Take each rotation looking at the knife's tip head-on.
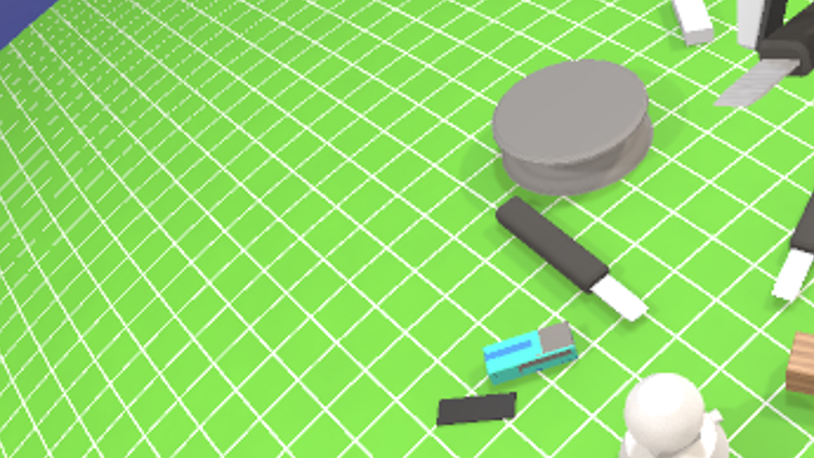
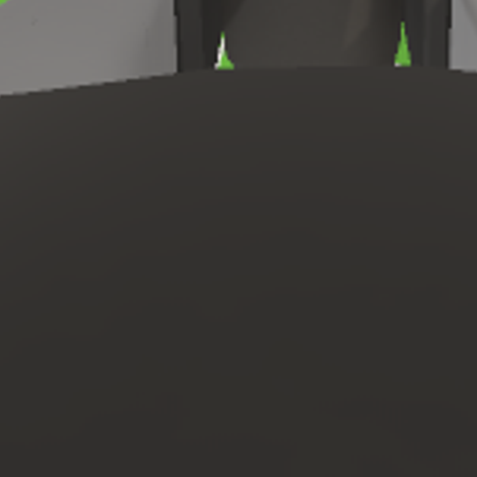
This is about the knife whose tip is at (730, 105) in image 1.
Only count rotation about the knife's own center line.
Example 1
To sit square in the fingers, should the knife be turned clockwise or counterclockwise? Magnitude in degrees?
clockwise, 14 deg
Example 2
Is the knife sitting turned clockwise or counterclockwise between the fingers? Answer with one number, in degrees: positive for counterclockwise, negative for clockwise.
14
